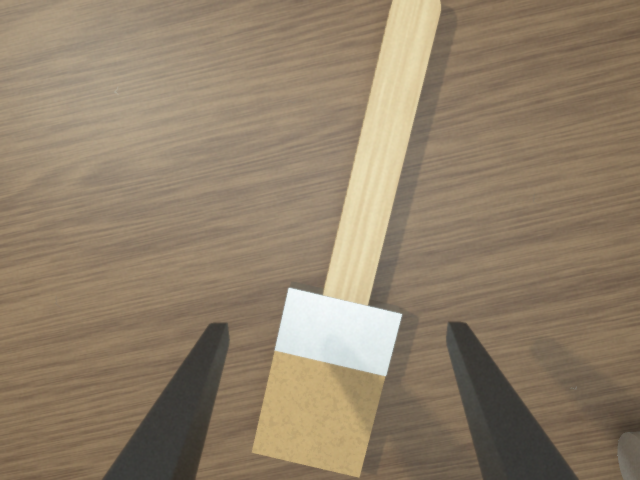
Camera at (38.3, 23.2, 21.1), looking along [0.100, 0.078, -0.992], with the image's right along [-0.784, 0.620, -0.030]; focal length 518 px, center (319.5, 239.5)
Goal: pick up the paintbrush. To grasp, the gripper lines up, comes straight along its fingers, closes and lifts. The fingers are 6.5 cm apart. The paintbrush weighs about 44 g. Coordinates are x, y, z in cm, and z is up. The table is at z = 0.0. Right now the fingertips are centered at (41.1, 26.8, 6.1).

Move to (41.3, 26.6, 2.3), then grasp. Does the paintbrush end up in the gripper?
No.

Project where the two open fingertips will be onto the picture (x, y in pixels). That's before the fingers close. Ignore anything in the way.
(240, 300) and (415, 299)

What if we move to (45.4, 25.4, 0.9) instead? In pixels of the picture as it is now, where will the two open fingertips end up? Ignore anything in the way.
(151, 328) and (310, 328)

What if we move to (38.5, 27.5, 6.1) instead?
(310, 297) and (532, 296)

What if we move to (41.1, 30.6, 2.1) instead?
(313, 377) and (485, 377)

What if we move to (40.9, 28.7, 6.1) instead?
(272, 376) and (489, 376)
